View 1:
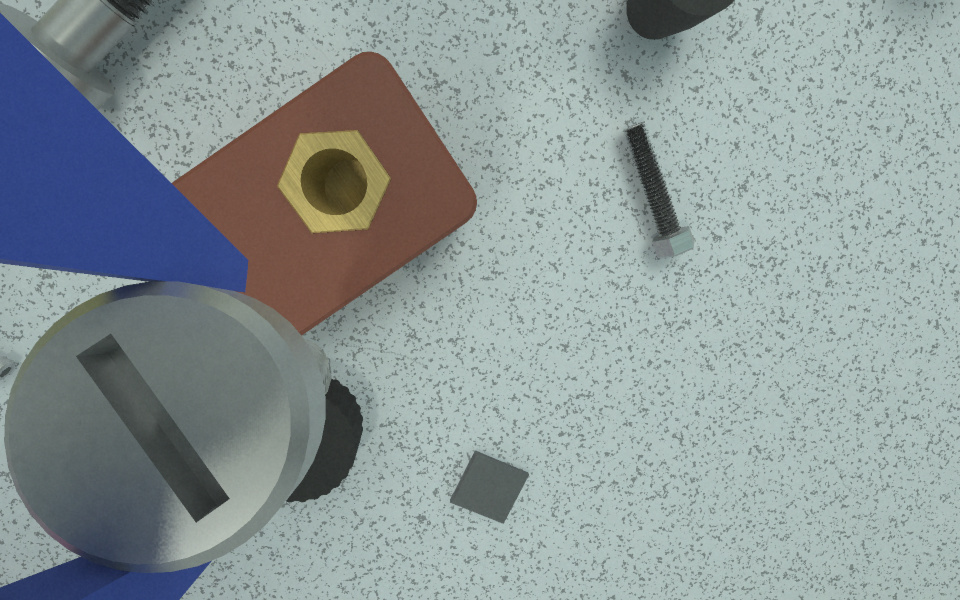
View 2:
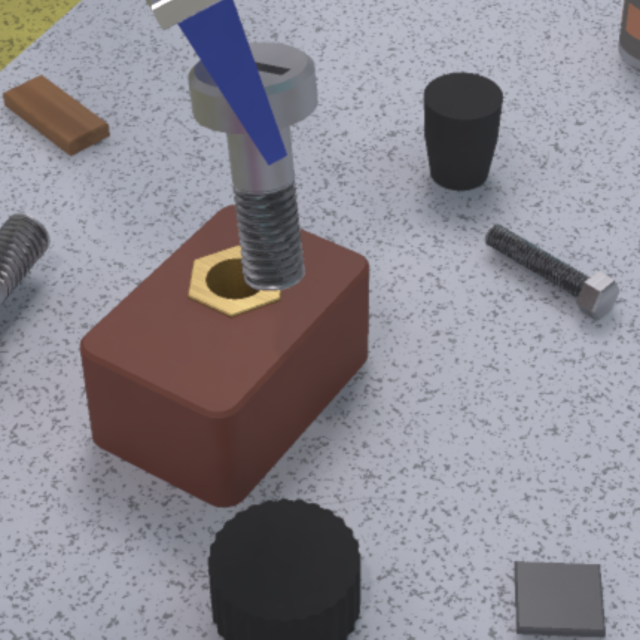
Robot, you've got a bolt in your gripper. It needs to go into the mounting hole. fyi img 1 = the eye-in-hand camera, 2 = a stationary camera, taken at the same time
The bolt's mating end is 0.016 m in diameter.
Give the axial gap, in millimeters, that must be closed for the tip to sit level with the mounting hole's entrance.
37.1 mm
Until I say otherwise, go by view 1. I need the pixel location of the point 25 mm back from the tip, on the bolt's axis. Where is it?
(257, 388)
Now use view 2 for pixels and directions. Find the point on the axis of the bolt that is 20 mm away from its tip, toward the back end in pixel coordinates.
(266, 207)
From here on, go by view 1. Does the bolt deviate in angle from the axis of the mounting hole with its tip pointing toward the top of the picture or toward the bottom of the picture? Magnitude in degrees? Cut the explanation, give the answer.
Down, 12 deg
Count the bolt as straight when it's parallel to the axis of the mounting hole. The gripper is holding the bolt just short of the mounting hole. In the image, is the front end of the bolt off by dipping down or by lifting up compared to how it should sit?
down
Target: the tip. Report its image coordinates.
(294, 373)
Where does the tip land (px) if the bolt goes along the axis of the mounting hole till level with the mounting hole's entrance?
(327, 333)
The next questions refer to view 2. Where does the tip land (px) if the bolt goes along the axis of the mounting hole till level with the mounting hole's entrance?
(278, 378)
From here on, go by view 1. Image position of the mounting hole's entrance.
(334, 182)
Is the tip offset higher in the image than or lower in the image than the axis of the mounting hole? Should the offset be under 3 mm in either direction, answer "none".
Lower
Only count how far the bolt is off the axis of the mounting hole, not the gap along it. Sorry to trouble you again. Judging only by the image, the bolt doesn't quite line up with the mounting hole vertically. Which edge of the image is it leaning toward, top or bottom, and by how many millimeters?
Bottom, 41.5 mm
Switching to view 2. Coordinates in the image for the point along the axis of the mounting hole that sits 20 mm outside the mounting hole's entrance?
(233, 225)
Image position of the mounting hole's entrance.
(236, 278)
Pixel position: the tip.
(274, 276)
